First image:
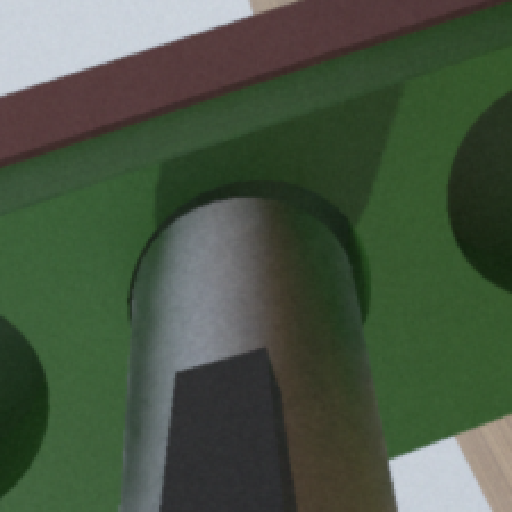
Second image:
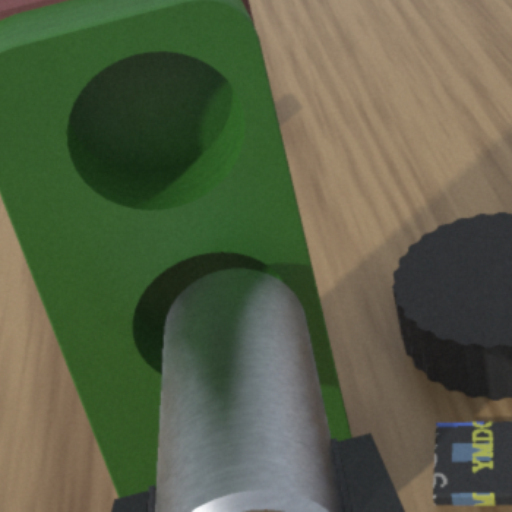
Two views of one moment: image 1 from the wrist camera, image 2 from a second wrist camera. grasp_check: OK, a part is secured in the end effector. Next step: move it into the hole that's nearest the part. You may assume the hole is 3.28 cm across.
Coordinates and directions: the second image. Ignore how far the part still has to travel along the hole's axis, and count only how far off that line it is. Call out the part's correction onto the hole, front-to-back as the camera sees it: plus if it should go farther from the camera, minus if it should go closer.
+1 mm
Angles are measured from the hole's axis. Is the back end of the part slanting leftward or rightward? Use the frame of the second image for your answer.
It slants leftward.
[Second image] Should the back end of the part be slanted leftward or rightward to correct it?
It should be slanted rightward.
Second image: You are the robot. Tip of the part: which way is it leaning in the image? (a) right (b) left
a
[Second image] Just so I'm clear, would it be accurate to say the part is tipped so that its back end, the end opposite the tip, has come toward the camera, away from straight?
Yes
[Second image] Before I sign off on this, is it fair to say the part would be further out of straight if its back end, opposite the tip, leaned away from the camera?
No
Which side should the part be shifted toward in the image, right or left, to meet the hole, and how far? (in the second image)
Left, 4 mm
